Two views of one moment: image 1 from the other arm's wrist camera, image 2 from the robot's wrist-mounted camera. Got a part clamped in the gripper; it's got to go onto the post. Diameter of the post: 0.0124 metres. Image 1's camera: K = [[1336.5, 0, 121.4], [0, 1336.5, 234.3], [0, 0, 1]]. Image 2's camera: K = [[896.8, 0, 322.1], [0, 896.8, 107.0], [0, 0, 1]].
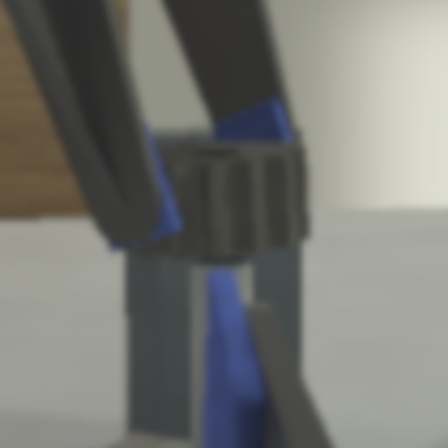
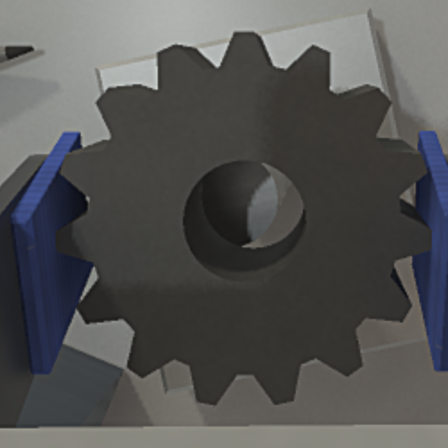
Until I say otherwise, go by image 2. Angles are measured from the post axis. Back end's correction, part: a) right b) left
b
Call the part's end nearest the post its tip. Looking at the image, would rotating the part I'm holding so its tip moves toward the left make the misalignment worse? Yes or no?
Yes
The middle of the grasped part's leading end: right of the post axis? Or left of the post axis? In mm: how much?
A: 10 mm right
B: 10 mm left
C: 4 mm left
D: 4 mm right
D
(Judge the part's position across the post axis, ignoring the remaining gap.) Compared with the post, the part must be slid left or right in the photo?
Left
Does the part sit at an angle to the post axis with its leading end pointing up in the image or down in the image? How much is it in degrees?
Up, 2°
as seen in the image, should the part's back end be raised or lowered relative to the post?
it should be raised.
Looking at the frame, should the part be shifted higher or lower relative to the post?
Lower
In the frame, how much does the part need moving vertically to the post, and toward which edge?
1 mm, toward the bottom edge
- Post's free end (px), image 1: (221, 261)
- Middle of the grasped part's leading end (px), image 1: (213, 240)
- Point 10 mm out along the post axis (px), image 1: (221, 212)
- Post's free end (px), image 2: (229, 199)
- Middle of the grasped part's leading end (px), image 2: (253, 196)
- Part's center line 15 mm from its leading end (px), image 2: (246, 217)
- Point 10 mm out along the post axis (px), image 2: (219, 209)
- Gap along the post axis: 5 mm
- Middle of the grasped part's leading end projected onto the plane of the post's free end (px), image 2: (257, 192)
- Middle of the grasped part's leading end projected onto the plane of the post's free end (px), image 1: (213, 264)
